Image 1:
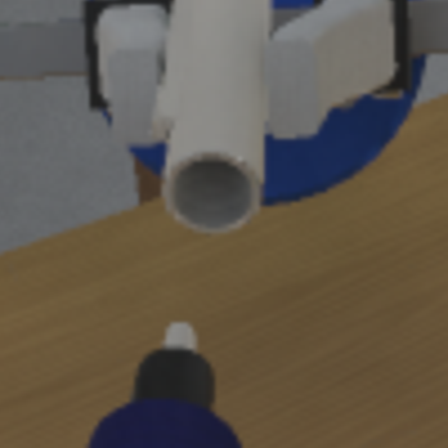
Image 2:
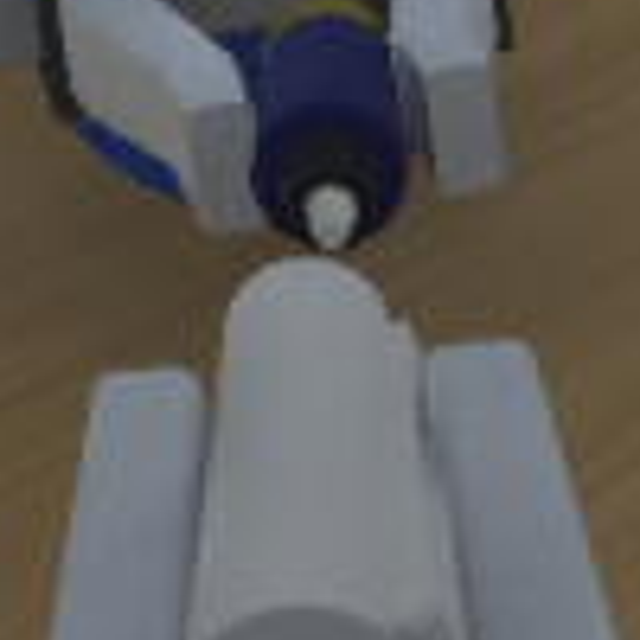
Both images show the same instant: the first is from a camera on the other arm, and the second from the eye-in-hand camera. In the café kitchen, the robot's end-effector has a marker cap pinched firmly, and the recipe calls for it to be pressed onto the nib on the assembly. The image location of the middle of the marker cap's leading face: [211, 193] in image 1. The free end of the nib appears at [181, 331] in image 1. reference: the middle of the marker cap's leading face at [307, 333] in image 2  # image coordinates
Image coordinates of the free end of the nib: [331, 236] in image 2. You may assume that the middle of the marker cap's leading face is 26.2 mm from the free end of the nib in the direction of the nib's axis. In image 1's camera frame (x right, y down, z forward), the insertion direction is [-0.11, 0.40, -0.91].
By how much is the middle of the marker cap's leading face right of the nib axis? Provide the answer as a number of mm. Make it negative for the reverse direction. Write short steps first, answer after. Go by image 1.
Leading end at [211, 193], nib at [181, 331]
Gap along the axis ≈ 26.2 mm
Pushed straight on, it lands at [198, 326]
Its miss has a component of 16.6 px right
Scale that way ≈ 9.44 px/mm
Offset = 16.6 / 9.44 = 1.8 mm
=> +1.8

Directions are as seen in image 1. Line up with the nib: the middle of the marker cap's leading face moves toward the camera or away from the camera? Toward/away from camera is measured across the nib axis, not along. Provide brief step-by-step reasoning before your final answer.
Image 1: leading end at [211, 193], nib at [181, 331]
Image 2: leading end at [307, 333], nib at [331, 236]
Let g be the gap along the axis, d the offset away from image 1's camera, and s the offset to the right in image 1
s ≈ 1.8 mm
In image 1 it looks 16.9 mm out along the axis: 0.61 g - 0.79 d + 0.01 s = 16.9
In image 2 it looks 7.3 mm out along the axis: 0.3 g + 0.93 d + 0.24 s = 7.3
Solving: g = 26.3 mm, d = -1.1 mm
=> away

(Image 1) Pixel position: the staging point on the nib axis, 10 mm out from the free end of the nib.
[187, 277]

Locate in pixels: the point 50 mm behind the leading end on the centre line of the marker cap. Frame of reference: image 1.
[229, 13]

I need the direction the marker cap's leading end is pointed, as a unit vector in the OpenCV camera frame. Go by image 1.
[-0.11, 0.40, -0.91]

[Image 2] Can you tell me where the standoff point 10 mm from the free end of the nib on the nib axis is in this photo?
[331, 272]

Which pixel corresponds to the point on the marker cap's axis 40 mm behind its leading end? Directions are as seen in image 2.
[304, 564]

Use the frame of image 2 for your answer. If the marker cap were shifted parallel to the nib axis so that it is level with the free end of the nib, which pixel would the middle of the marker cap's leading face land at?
[308, 231]

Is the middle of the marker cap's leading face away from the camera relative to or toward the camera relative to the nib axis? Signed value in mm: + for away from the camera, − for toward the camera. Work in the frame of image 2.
-0.5
